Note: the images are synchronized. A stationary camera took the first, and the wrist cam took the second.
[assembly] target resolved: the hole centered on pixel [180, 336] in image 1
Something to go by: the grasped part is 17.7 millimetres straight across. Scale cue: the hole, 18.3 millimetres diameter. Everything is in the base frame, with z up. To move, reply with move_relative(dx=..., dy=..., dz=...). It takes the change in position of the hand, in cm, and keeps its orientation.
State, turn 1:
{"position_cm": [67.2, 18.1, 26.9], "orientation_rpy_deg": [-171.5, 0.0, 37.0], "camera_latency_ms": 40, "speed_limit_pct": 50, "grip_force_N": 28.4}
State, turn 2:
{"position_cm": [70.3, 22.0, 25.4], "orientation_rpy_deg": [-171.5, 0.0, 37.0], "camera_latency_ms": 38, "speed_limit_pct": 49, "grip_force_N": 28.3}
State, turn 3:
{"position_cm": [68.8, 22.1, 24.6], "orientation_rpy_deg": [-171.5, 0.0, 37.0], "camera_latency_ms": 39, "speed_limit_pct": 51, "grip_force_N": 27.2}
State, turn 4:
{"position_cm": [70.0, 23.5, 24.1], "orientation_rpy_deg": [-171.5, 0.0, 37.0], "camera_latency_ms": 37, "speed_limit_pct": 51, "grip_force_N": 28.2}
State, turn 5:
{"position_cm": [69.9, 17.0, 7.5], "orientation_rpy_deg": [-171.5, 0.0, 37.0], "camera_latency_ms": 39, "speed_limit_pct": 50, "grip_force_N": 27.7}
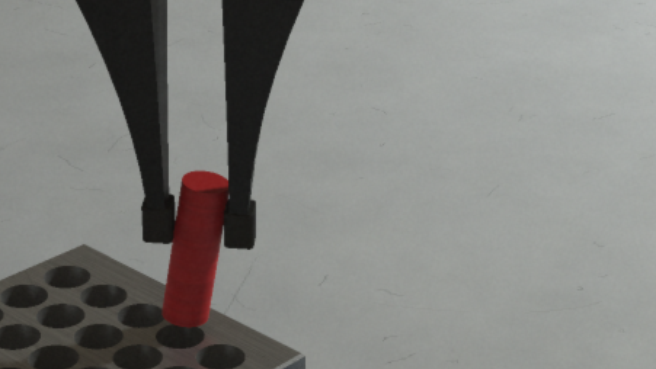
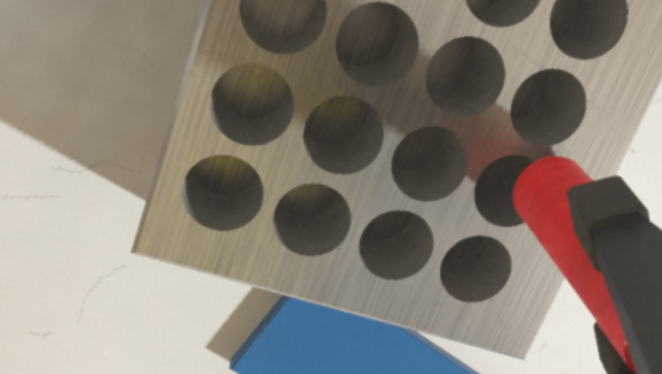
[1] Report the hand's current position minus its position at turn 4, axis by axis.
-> [-0.1, -6.5, -16.6]

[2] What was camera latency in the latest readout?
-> 39 ms

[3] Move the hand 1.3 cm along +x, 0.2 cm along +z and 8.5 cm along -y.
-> move_relative(dx=1.3, dy=-8.5, dz=0.2)
